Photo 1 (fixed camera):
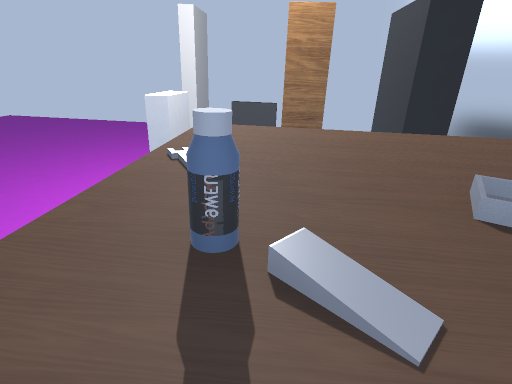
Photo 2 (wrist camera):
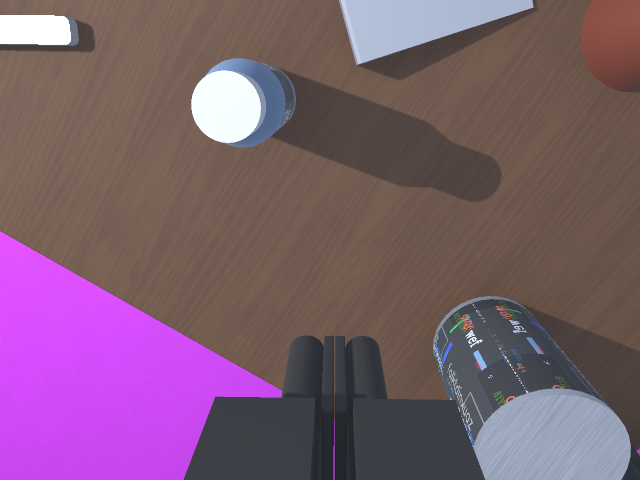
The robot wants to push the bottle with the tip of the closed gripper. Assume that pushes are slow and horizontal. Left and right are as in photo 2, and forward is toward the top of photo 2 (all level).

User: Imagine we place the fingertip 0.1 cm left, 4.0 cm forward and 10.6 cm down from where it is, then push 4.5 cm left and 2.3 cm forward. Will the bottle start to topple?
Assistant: Yes.
